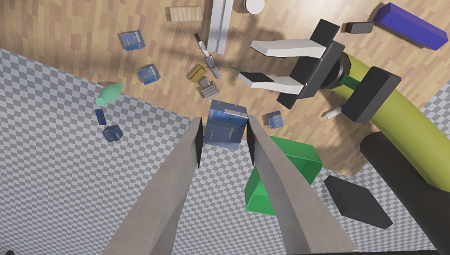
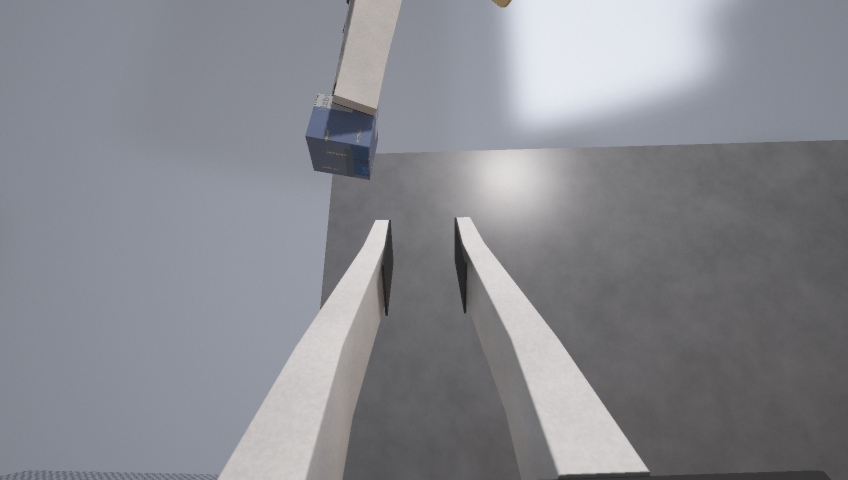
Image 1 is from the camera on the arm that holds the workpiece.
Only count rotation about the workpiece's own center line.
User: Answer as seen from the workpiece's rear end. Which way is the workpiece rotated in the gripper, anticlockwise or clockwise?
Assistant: Clockwise
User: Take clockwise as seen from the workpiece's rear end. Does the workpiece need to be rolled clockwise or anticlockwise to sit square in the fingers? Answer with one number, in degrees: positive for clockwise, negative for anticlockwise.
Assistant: -15
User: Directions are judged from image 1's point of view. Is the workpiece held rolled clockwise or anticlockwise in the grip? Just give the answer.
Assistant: Clockwise
